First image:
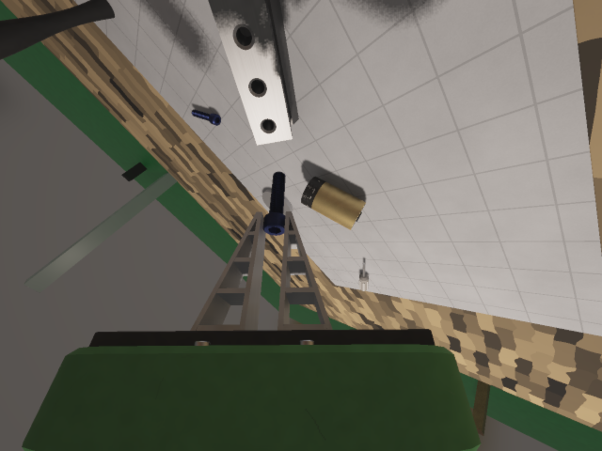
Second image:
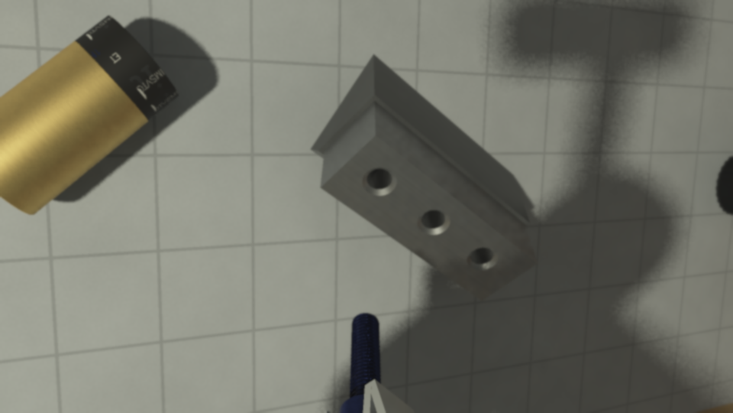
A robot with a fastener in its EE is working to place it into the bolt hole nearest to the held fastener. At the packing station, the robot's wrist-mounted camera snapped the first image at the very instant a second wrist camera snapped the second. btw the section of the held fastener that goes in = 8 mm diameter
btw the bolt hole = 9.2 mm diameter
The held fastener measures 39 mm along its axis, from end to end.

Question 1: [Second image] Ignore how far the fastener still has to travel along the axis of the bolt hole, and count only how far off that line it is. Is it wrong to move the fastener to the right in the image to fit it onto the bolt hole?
No
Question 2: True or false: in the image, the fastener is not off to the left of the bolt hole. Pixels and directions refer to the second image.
False
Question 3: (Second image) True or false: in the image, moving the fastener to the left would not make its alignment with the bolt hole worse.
False
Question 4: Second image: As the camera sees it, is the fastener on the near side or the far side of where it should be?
the far side
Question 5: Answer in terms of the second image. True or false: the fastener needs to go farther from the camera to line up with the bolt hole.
False
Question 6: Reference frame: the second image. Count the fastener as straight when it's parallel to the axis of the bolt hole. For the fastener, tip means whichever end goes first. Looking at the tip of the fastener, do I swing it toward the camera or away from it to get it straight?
Toward
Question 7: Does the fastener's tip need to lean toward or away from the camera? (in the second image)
It needs to lean toward the camera.
